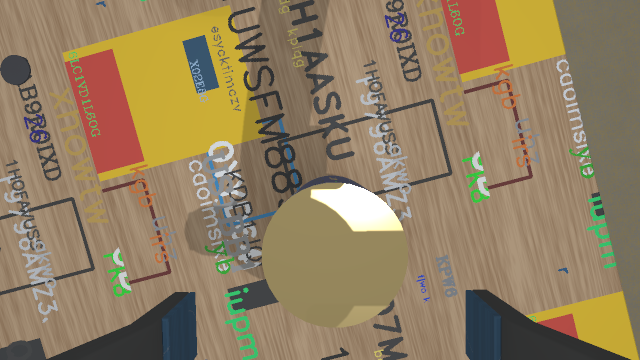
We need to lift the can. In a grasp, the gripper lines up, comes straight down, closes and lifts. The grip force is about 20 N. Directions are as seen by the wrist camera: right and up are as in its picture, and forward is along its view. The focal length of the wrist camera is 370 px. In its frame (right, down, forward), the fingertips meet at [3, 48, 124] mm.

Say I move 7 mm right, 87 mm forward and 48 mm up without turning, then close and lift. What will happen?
It slips out as the fingers close.
